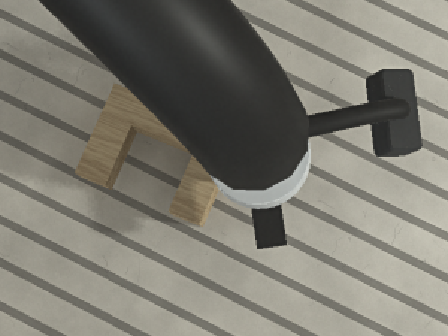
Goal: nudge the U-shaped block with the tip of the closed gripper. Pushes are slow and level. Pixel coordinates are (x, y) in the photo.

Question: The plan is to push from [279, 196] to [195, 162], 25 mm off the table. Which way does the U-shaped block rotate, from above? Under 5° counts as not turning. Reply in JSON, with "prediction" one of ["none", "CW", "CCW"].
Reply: {"prediction": "none"}
